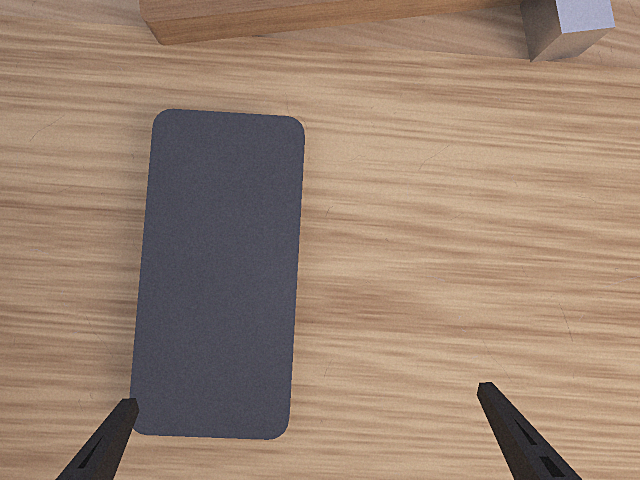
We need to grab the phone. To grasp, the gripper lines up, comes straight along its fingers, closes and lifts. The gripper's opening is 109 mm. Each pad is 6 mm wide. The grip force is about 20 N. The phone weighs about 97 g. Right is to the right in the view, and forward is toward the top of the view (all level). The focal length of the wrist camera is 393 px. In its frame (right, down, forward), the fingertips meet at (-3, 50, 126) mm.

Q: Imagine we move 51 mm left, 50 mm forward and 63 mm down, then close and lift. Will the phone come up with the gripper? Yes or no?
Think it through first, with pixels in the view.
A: Open fingertips: (88, 253) and (315, 245)
Their height above the table: 16 mm
Way in: clear.
Between the pads: nothing. They close 5 mm short of it.
Answer: No
